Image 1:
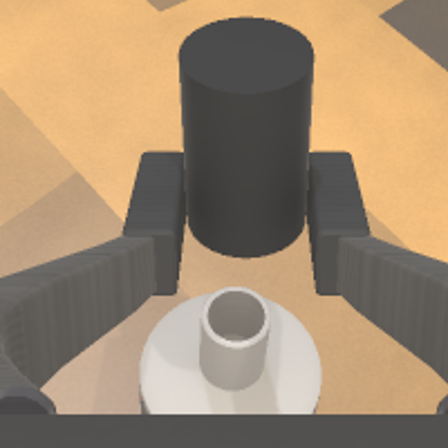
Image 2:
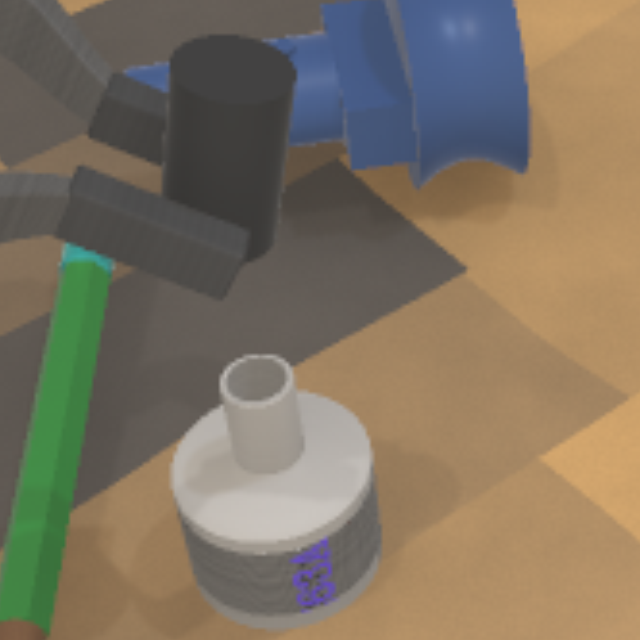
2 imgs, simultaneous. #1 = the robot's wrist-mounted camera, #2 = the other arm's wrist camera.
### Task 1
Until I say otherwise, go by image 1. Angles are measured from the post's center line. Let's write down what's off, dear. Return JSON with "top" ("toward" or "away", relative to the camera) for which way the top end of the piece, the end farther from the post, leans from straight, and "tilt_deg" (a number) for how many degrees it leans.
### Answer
{"top": "away", "tilt_deg": 12}
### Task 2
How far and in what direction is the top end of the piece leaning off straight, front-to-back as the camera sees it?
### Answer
12° away from the camera
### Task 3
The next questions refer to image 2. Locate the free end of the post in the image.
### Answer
[256, 379]
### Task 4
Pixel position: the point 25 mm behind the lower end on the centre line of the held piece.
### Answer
[232, 83]
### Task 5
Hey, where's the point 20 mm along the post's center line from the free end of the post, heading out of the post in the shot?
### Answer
[239, 284]
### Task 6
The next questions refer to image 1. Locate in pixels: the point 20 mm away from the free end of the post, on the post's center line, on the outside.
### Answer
[242, 249]
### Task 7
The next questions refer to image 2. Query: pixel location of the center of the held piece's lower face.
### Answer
[218, 230]
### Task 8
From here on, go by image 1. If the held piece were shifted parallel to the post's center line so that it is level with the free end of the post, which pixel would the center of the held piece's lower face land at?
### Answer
[235, 324]
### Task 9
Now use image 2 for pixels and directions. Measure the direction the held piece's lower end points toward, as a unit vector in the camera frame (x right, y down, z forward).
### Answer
[-0.19, 0.77, 0.61]
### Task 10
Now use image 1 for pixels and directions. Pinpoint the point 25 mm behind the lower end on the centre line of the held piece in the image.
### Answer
[246, 69]
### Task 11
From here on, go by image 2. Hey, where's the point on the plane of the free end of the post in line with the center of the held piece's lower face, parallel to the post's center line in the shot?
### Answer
[246, 378]
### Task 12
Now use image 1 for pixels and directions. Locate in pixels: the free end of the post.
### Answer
[236, 315]
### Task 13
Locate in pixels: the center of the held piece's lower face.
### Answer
[246, 217]
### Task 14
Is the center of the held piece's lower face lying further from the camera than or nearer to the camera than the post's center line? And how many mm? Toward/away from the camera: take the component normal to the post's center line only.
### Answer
nearer, 1.6 mm
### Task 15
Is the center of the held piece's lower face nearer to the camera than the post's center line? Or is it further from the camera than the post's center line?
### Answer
nearer
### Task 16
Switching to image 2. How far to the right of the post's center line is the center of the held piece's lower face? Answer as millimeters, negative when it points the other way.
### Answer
-1.5
